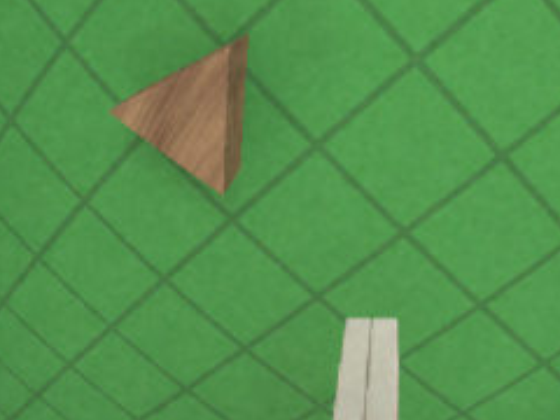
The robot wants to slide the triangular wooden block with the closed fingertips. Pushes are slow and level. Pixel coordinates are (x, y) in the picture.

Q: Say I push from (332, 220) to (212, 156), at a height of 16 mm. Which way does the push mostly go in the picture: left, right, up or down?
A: left

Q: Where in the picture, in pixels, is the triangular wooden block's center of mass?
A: (195, 109)

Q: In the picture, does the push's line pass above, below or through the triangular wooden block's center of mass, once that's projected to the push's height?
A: Below it

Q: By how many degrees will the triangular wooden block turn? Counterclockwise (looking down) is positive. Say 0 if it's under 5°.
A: -19
